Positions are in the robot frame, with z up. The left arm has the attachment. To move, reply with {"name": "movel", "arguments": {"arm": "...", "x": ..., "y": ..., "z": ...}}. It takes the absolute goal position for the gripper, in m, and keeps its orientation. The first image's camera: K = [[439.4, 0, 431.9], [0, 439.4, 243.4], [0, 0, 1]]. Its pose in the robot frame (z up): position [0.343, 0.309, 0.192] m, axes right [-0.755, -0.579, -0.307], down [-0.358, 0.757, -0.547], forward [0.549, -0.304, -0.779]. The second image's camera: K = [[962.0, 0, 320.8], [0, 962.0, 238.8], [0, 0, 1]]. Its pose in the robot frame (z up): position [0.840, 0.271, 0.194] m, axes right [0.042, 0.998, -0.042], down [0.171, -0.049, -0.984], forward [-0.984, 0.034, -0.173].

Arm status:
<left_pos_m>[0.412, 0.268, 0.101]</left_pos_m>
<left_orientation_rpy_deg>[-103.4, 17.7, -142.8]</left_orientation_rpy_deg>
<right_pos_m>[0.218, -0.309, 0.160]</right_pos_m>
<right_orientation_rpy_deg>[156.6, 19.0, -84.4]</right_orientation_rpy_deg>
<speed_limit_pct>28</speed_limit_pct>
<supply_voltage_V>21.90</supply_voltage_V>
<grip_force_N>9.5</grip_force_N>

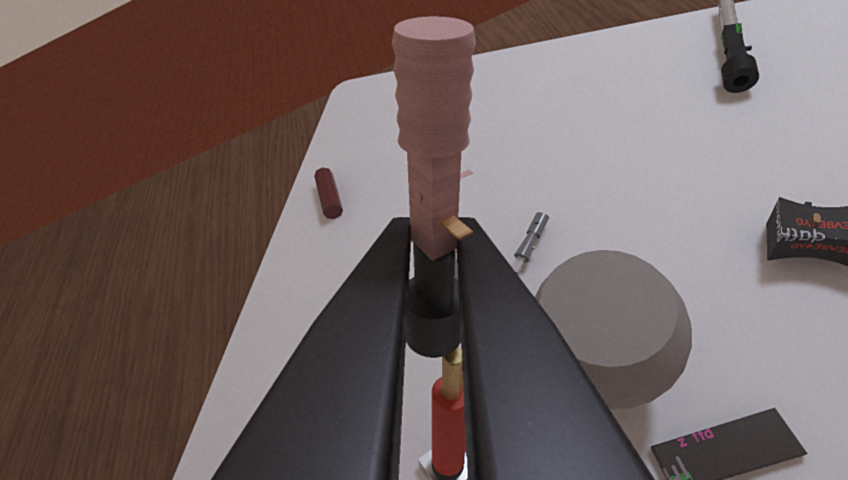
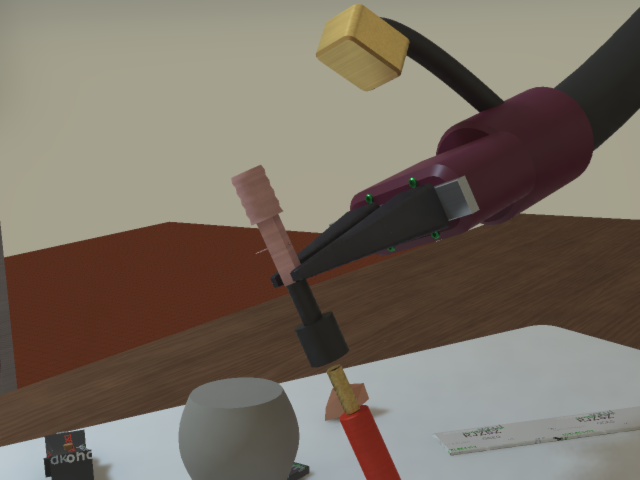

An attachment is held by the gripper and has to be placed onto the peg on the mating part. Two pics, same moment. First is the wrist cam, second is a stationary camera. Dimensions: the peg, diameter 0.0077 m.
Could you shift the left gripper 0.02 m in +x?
{"name": "movel", "arguments": {"arm": "left", "x": 0.432, "y": 0.268, "z": 0.101}}
